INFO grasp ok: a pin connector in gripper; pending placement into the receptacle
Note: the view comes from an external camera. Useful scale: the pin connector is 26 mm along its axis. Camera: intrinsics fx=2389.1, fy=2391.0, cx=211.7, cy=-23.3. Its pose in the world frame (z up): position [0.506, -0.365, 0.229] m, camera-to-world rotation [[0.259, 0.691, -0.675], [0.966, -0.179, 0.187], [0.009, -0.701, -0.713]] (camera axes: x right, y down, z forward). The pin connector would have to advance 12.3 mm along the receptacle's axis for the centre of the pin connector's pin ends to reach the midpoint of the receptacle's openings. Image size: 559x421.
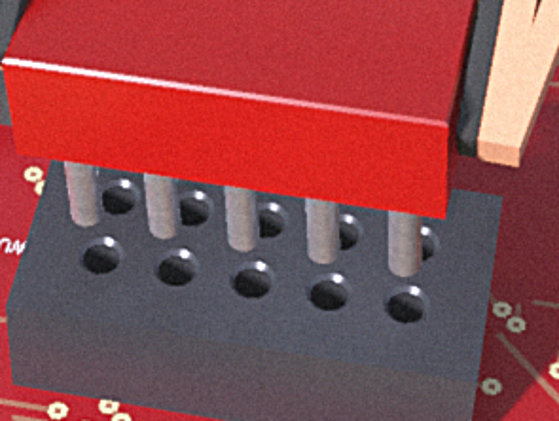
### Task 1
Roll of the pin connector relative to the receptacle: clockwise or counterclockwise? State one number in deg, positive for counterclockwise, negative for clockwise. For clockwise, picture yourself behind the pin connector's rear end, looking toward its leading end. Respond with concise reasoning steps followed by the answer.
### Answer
Across its leading end, its midline runs from (84, 181) to (427, 234)
Matched to the receptacle, that would run from (82, 187) to (428, 228)
So it's rolled about 3° clockwise
So: -3

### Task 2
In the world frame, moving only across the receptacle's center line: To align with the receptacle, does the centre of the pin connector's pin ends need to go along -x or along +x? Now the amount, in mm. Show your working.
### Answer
Move right ≈ 0.8 mm, along [0.30, 0.95, 0.00]
Move to the far side ≈ 4.4 mm, along [-0.95, 0.30, 0.00]
x: 0.8 × 0.3 + 4.4 × -0.95 = -3.9 mm
So: -x, 3.9 mm

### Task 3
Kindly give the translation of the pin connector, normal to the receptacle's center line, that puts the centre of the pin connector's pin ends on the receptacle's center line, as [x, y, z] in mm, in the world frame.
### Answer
[-4.0, 2.1, 0.0]

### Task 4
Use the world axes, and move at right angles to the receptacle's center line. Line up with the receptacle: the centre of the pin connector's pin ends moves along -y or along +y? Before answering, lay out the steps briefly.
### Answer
Move right ≈ 0.8 mm, along [0.30, 0.95, 0.00]
Move to the far side ≈ 4.4 mm, along [-0.95, 0.30, 0.00]
y: 0.8 × 0.95 + 4.4 × 0.3 = 2.1 mm
So: +y

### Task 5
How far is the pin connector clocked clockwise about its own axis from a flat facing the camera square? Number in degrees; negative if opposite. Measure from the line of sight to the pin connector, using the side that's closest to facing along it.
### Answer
16

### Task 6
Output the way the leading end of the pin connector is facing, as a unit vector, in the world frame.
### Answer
[0.03, 0.05, -1.00]

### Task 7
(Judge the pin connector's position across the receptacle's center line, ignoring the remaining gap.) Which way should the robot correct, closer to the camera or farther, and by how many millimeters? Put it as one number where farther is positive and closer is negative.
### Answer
+4.4 mm

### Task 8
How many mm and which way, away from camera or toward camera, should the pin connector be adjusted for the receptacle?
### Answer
4.4 mm away from the camera.

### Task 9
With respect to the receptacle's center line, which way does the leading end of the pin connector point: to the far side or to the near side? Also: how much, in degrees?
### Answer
near side, 1°
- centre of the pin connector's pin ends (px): (253, 207)
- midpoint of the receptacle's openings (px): (259, 249)
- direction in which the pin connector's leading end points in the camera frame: [0.05, 0.71, 0.70]
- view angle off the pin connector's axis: 40°
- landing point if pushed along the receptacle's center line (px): (250, 283)
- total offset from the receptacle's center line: 4.5 mm
